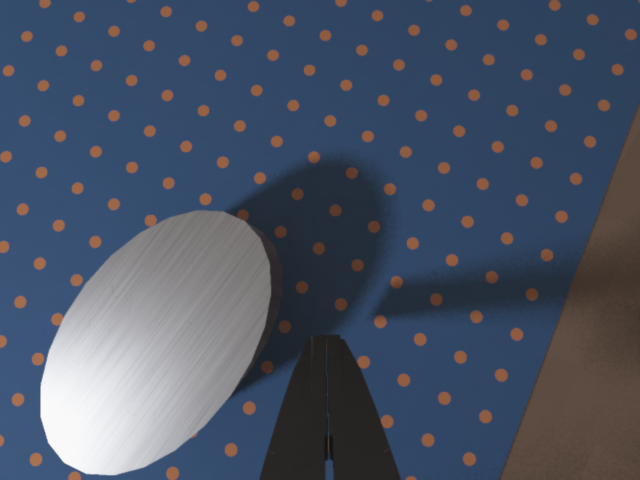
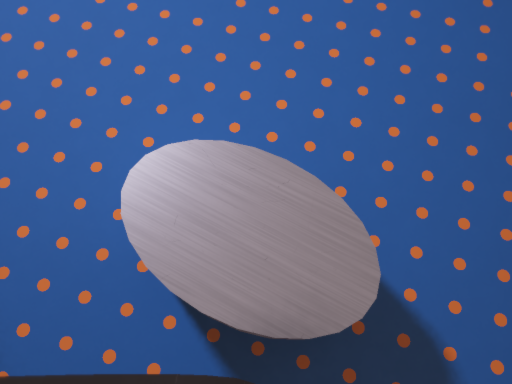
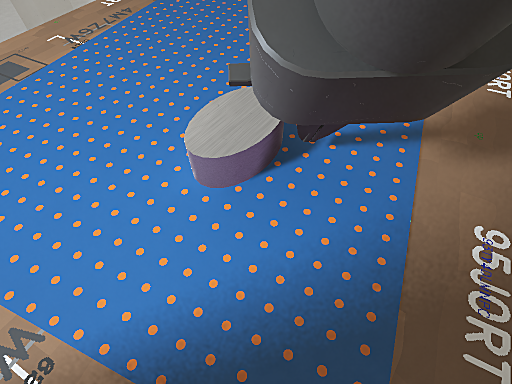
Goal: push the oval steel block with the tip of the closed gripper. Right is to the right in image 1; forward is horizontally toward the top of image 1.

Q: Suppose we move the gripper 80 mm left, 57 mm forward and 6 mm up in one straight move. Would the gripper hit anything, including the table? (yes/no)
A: yes
